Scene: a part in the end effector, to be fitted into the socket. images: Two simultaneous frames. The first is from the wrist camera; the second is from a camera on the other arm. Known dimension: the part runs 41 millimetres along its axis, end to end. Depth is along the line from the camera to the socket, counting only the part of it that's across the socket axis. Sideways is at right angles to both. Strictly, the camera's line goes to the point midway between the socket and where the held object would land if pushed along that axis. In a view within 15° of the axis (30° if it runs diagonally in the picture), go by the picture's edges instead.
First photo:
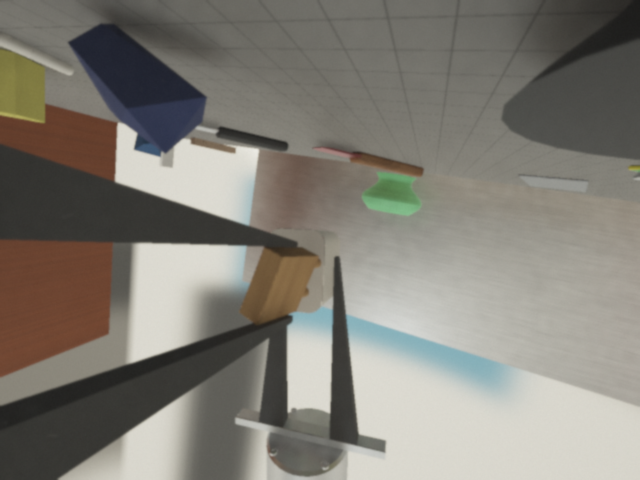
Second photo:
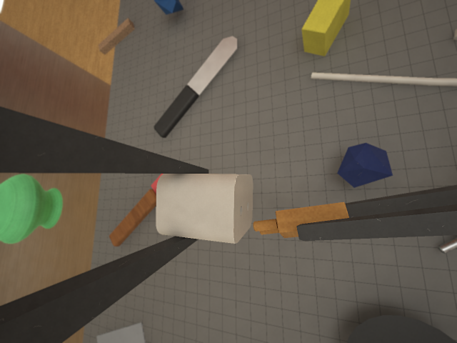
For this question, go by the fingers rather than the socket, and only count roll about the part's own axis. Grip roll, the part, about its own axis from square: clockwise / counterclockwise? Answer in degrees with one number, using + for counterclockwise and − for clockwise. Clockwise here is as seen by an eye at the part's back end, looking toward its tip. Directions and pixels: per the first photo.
-21
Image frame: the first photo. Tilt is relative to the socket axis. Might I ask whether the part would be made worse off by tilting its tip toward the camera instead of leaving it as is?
Yes
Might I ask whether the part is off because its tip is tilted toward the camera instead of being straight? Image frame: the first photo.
Yes
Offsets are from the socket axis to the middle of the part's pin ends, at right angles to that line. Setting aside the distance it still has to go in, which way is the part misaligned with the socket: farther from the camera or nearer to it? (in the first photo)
Nearer
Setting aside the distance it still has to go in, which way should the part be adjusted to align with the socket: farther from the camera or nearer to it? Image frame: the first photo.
Farther
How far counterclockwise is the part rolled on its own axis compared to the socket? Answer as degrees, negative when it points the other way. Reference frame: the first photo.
-21
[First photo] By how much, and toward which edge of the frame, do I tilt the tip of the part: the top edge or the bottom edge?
7° toward the top edge
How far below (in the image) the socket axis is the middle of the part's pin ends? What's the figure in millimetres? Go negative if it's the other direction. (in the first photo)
5
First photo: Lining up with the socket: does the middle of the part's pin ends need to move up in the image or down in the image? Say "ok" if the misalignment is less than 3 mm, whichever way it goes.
Up
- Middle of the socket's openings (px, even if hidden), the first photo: (297, 272)
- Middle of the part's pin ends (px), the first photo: (311, 277)
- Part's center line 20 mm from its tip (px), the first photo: (290, 280)
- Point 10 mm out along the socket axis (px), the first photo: (291, 274)
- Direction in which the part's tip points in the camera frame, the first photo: [0.44, 0.04, 0.90]
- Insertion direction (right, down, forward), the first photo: [0.26, -0.01, 0.97]
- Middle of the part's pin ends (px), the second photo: (257, 228)
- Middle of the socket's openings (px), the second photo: (244, 208)
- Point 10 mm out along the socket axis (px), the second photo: (263, 210)
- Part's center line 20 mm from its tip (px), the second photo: (296, 224)
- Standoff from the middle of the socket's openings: 7 mm
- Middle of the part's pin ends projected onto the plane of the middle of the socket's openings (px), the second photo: (243, 227)
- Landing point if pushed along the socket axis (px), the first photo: (315, 275)
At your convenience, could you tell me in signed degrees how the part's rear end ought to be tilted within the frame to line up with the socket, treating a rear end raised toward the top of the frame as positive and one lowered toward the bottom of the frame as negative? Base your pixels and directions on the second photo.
-12°
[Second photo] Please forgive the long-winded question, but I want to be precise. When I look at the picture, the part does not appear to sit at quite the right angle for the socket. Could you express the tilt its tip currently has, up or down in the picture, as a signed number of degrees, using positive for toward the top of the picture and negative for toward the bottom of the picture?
-12°
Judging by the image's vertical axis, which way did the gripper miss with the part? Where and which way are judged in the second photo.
Down
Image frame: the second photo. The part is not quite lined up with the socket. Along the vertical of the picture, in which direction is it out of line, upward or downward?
Downward
